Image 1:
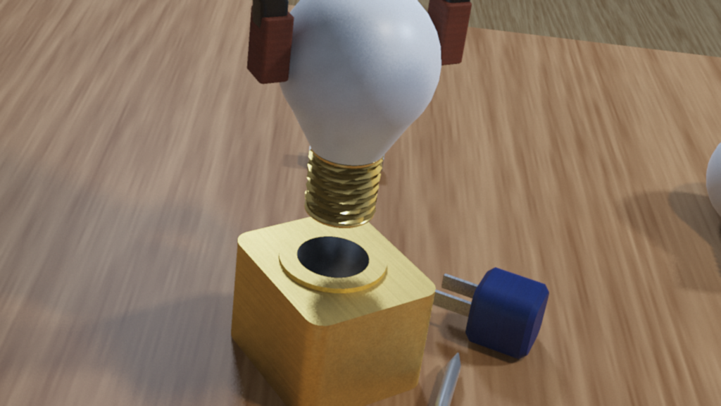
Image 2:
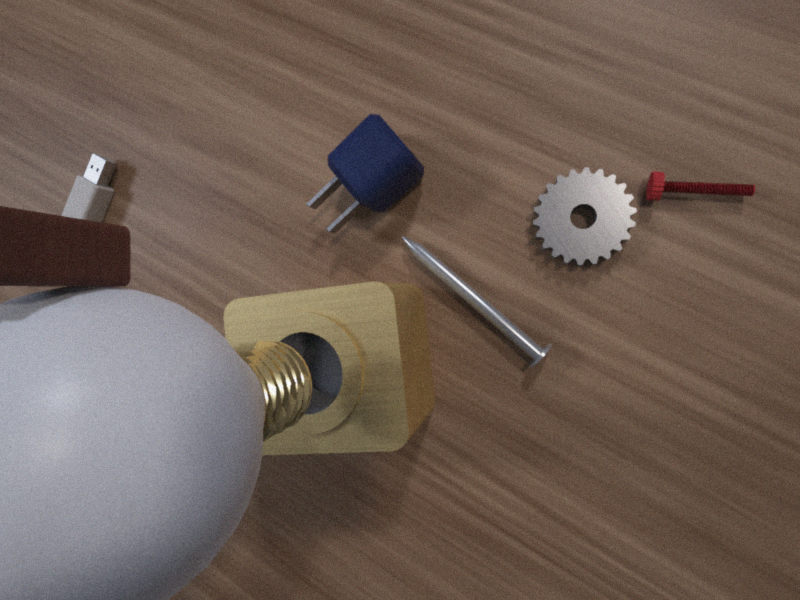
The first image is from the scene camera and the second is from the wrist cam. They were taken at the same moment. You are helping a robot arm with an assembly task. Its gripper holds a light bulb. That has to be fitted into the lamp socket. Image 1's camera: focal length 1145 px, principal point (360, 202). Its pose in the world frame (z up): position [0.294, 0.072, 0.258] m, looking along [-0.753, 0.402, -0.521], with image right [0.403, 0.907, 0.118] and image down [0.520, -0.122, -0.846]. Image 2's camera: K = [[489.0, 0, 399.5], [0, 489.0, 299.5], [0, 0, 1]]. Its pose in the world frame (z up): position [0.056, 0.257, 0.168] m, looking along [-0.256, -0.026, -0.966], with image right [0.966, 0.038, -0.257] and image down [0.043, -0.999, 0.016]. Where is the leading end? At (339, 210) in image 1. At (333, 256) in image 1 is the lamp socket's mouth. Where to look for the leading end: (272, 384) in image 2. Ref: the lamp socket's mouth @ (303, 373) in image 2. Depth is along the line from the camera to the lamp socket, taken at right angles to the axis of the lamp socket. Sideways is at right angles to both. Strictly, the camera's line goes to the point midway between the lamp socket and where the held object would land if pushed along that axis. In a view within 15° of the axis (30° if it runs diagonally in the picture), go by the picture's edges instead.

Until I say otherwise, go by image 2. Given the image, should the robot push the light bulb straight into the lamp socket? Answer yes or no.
Yes. It's lined up and straight, so slide it straight in.
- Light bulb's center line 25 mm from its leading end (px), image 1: (347, 148)
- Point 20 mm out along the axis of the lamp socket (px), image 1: (339, 210)
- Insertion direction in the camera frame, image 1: [-0.12, 0.85, 0.52]
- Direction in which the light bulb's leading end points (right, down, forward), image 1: [-0.12, 0.85, 0.52]
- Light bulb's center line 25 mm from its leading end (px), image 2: (217, 404)
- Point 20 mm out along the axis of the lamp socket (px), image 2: (272, 384)
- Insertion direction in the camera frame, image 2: [0.26, -0.02, 0.97]
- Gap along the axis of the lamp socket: 0.0199 m
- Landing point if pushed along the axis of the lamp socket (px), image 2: (303, 373)
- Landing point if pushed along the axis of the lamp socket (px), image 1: (333, 256)
